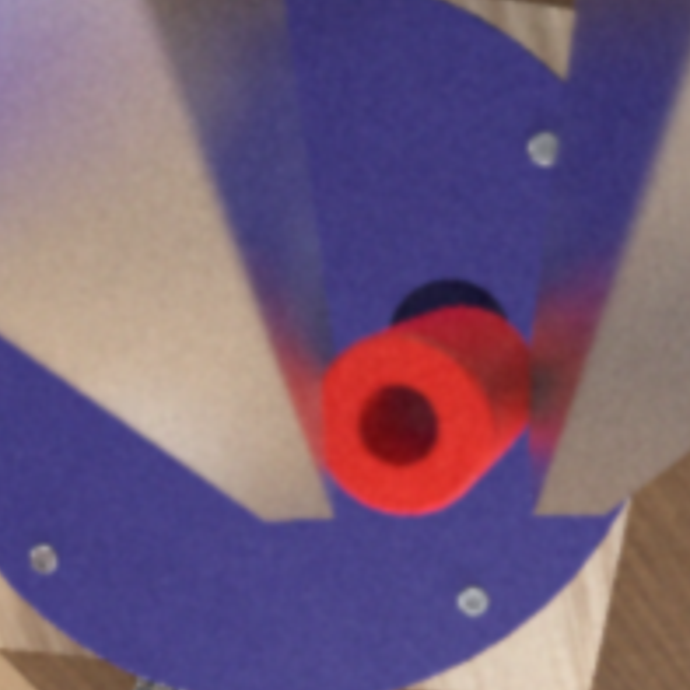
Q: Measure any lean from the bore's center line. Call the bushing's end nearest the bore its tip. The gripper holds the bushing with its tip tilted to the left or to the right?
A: The tip is tilted to the right.
